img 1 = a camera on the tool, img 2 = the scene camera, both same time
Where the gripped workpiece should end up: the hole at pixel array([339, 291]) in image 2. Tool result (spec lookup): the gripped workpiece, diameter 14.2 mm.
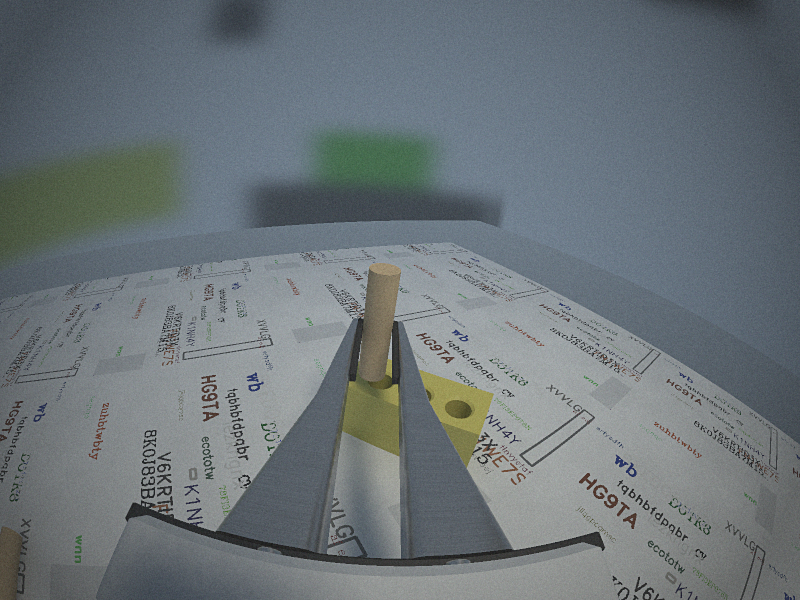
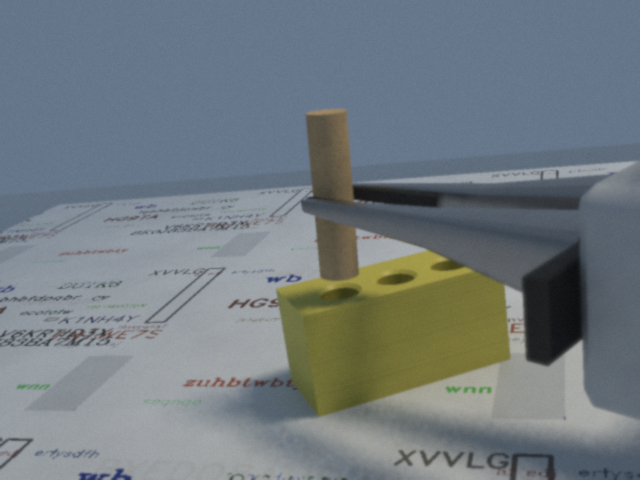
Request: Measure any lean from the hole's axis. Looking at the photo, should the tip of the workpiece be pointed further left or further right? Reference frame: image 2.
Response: It should be pointed further right.
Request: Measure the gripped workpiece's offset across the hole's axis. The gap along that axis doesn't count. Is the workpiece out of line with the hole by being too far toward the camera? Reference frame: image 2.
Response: Yes
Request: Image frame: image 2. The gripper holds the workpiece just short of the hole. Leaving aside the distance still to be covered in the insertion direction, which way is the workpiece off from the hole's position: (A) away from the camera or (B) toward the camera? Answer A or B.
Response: B
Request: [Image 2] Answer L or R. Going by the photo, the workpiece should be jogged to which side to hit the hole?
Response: L
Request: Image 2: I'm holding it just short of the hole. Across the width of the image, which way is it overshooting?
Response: To the right.
